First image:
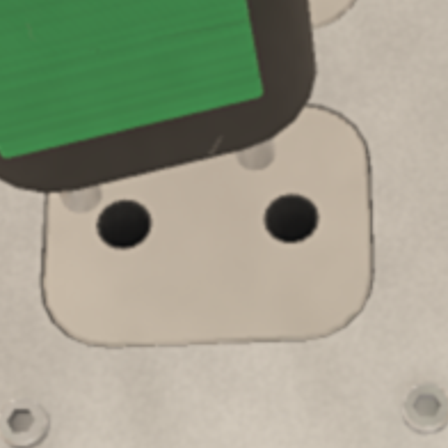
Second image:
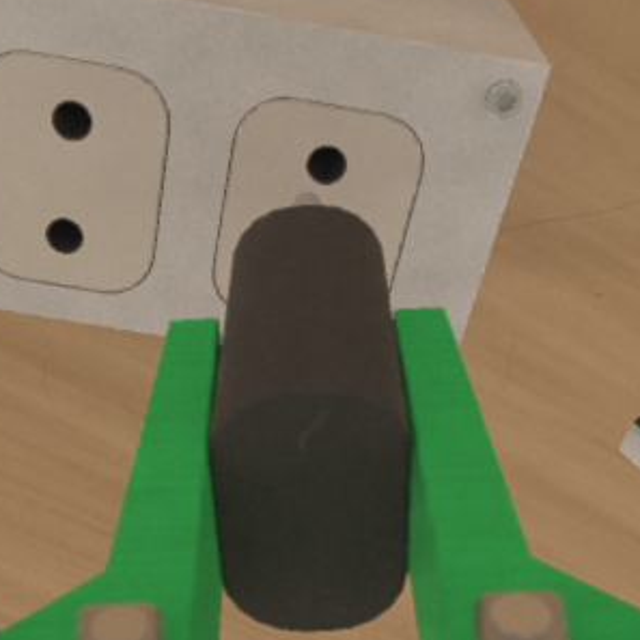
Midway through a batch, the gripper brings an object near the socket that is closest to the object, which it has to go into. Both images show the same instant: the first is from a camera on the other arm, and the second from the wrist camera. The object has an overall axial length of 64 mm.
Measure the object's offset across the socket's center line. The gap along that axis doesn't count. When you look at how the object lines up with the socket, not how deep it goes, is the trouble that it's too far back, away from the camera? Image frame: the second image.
Yes
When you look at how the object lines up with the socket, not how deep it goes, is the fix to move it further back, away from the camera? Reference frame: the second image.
No
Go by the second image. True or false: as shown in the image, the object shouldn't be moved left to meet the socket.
True
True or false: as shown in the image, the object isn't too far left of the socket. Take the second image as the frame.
False
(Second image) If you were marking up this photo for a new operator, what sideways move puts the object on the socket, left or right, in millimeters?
Right, 1 mm
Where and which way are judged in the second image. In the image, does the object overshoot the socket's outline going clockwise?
No.
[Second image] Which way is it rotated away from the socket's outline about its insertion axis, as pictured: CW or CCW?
CCW
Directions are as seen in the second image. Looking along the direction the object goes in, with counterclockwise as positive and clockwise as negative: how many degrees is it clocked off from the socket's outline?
13.3°
